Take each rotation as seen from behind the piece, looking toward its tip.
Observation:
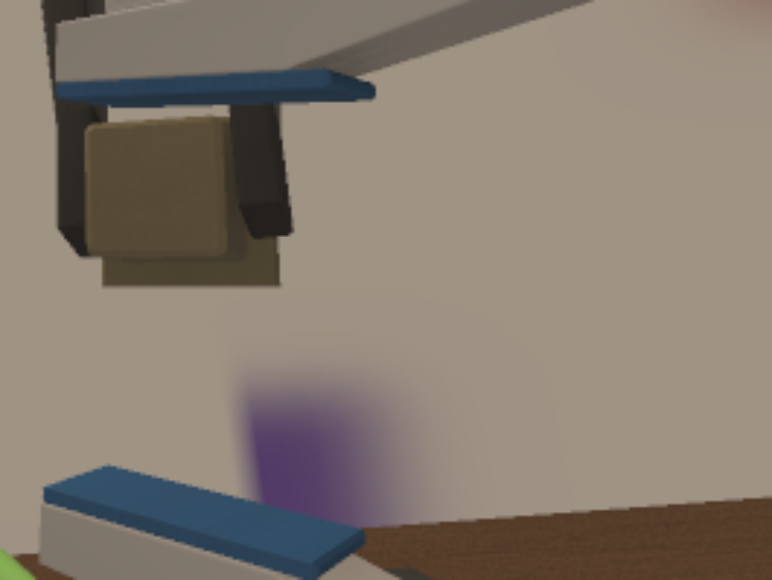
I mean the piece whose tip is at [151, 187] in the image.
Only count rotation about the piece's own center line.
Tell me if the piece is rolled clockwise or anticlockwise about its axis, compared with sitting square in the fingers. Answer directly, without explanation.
Anticlockwise
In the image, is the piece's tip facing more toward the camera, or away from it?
Toward
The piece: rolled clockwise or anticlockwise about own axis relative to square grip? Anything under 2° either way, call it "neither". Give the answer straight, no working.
Anticlockwise
